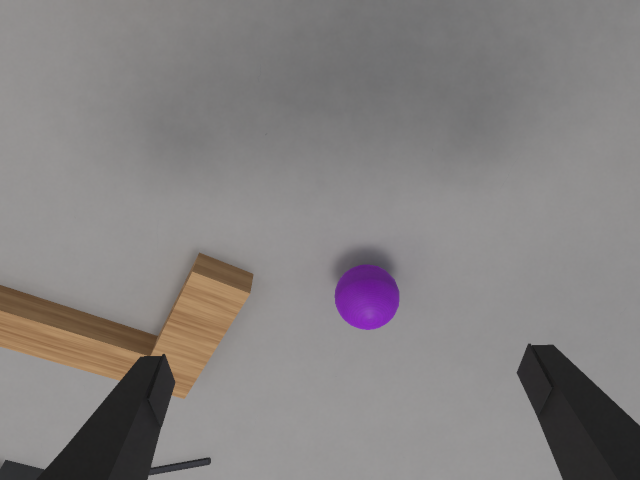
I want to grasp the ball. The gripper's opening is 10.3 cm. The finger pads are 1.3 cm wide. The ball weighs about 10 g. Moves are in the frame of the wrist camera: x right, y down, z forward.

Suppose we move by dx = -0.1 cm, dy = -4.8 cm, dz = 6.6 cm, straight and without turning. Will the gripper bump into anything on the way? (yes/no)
no

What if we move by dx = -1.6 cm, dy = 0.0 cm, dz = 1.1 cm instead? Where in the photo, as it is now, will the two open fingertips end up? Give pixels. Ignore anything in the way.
(134, 357) and (456, 348)

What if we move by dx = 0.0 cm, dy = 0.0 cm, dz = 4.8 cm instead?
(212, 332) and (464, 324)
